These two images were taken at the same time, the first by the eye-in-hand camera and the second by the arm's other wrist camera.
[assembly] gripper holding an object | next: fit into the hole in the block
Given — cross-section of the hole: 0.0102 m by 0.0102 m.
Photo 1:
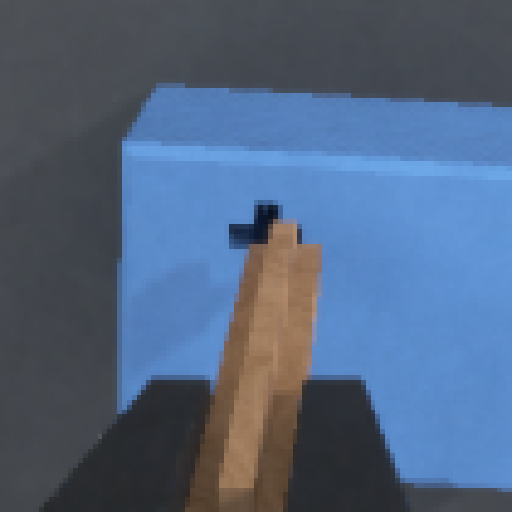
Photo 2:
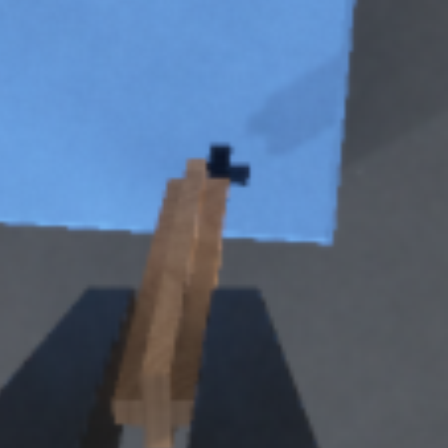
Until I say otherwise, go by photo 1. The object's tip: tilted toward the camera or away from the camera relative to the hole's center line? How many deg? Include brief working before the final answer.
If it were straight, the object would be seen about 20° from end-on
It's seen about 20° from end-on
Its rear end leans 20 - 20 = 0°
Answer: 0°
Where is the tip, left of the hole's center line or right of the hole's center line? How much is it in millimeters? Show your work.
Tip at (285, 255), hole at (265, 238)
Gap along the axis ≈ 6.8 mm
Pushed straight in, it lands at (288, 238)
Its miss has a component of 22.5 px right
Scale that way ≈ 7.23 px/mm
Offset = 22.5 / 7.23 = 3.1 mm
Answer: 3.1 mm right
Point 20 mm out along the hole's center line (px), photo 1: (254, 289)
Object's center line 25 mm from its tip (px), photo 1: (273, 324)
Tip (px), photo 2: (198, 186)
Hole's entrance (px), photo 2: (218, 173)
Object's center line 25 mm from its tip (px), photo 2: (187, 242)
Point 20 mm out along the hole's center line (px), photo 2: (213, 215)
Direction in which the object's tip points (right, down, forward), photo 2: [0.00, -0.37, 0.93]
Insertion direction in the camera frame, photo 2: [0.00, -0.37, 0.93]
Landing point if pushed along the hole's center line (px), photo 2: (200, 173)
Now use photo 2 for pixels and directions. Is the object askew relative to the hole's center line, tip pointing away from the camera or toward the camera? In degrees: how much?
0°
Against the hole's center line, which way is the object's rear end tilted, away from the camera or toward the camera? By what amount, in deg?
0°
